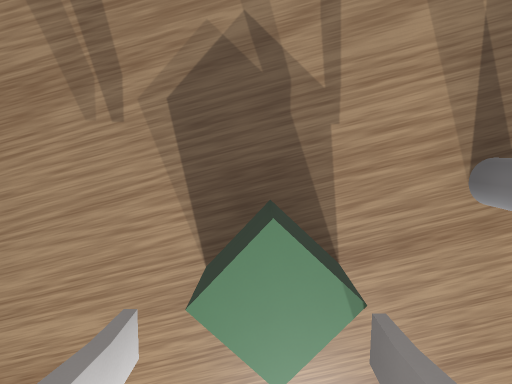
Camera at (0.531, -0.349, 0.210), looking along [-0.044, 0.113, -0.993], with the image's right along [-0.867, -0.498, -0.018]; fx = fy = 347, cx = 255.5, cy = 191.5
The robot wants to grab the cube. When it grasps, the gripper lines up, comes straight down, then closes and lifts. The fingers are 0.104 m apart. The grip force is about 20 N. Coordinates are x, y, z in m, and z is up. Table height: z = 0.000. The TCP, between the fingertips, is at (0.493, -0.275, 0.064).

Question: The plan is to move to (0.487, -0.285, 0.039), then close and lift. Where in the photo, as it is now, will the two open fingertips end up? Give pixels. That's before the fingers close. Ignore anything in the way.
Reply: (174, 299) and (375, 302)

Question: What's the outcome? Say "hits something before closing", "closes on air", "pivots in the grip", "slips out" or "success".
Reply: success

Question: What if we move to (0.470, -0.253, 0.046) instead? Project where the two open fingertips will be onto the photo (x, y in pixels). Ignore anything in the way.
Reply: (169, 371) and (374, 376)

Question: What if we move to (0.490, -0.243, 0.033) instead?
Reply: (135, 354) and (325, 358)

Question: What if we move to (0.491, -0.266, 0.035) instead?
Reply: (153, 321) and (348, 325)
